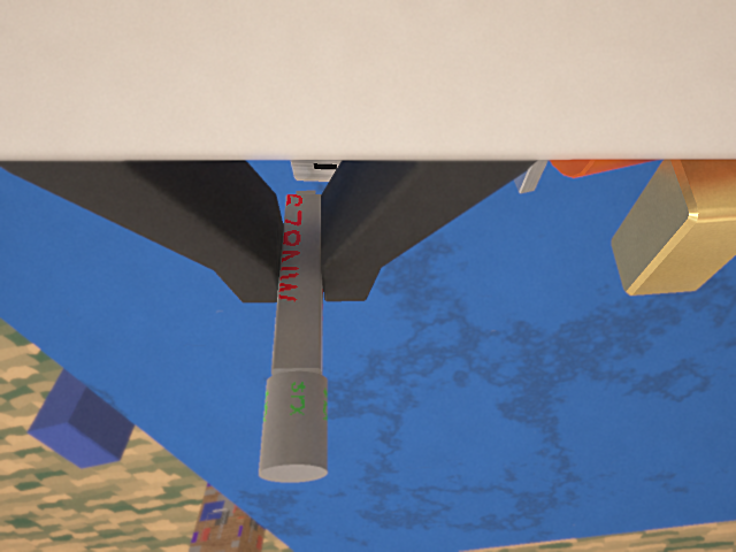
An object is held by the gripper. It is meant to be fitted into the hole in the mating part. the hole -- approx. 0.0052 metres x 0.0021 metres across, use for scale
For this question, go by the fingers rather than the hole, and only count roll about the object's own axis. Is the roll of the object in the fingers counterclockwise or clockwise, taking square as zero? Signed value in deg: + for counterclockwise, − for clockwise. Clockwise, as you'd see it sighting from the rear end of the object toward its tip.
0
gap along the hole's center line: 2.5 mm
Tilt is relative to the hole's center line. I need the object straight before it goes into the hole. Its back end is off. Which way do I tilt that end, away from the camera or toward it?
Away from the camera.
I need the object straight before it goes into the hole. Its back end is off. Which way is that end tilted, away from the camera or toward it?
Toward the camera.
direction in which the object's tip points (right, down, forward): [-0.05, -0.73, 0.68]
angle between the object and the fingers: 68 degrees
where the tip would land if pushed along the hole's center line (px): (307, 184)
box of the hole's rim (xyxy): [313, 163, 337, 169]
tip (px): (306, 192)
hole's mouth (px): (325, 166)
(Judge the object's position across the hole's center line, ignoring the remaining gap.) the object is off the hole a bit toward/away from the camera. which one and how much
away, 7.8 mm
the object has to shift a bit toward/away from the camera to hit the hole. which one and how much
toward, 7.8 mm
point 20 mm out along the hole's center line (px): (317, 245)
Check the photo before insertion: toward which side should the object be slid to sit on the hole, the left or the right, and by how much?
The right, 3.7 mm
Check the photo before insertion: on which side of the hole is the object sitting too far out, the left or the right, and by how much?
The left, 3.7 mm
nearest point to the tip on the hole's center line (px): (324, 175)
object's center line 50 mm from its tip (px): (297, 376)
